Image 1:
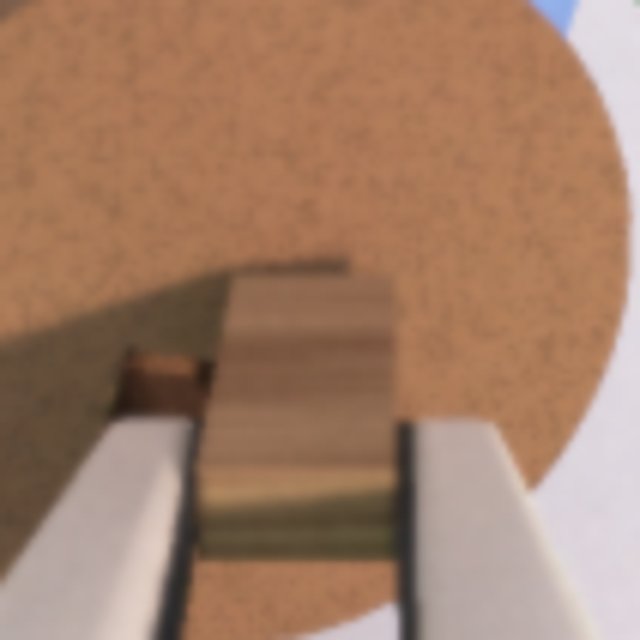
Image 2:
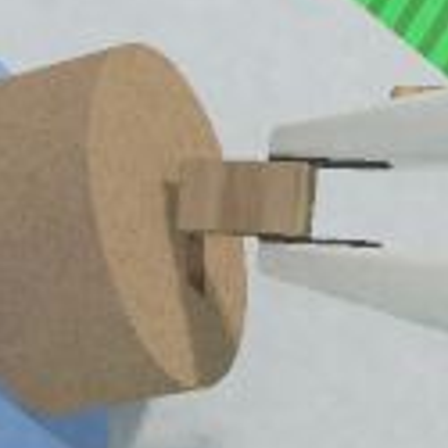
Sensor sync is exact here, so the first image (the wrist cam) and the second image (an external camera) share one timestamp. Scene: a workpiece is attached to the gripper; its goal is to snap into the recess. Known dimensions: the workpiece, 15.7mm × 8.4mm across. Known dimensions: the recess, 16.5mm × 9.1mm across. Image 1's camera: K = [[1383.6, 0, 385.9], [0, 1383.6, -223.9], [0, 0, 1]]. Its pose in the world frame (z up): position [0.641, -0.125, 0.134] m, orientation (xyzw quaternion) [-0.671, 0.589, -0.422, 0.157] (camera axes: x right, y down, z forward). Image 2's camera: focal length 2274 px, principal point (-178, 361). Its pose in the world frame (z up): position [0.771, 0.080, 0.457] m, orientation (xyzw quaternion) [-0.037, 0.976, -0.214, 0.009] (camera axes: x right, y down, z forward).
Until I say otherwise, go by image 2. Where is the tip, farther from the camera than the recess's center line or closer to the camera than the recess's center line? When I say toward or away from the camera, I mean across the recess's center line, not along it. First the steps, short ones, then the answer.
Image 2: tip at (184, 195), recess at (197, 255)
Image 1: tip at (315, 310), recess at (196, 407)
Let g be the gap along the axis, d the offset away from image 2's camera, and s the offset downward in image 2
s ≈ -13.8 mm
In image 2 it looks 0.2 mm out along the axis: 0.92 g + 0.39 d + 0.01 s = 0.2
In image 1 it looks -5.3 mm out along the axis: 0.55 g + 0.83 d + 0.06 s = -5.3
Solving: g = 3.7 mm, d = -7.8 mm
=> Closer
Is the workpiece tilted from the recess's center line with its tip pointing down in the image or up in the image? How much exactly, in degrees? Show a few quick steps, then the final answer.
Tip at (184, 195)
20 mm back along its center line: (270, 199)
If it were straight, that would be at (268, 175)
The difference has a component of 23.5 px down in the image
At about 4.59 px/mm, that's 23.5 / 4.59 = 5.1 mm
Its rear end leans asin(5.1 / 20) = 15° that way, so its tip points up in the image
=> Up, 15°
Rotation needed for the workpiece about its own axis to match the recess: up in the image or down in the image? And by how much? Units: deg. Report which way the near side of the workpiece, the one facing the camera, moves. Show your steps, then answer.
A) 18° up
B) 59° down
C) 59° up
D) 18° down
Across its tip, its midline runs from (181, 228) to (188, 163)
Matched to the recess, that would run from (177, 225) to (192, 166)
So it's rolled about 18° down in the image
=> A
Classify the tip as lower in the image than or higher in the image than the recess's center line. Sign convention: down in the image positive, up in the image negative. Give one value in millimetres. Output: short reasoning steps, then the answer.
Tip at (184, 195), recess at (197, 255)
Gap along the axis ≈ 3.4 mm
Pushed straight in, it lands at (170, 199)
Its miss has a component of 61.2 px up in the image
Scale that way ≈ 4.44 px/mm
Offset = 61.2 / 4.44 = 13.8 mm
=> -13.8
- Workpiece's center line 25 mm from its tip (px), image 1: (299, 485)
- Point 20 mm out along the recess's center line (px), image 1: (224, 541)
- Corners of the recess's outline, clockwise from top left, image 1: (128, 353), (286, 375), (261, 458), (103, 439)
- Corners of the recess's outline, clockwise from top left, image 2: (188, 215), (206, 232), (206, 296), (188, 279)
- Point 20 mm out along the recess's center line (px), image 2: (279, 237)
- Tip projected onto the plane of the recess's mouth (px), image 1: (308, 292)
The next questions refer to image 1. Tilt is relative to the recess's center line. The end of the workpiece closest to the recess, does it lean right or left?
It leans right.
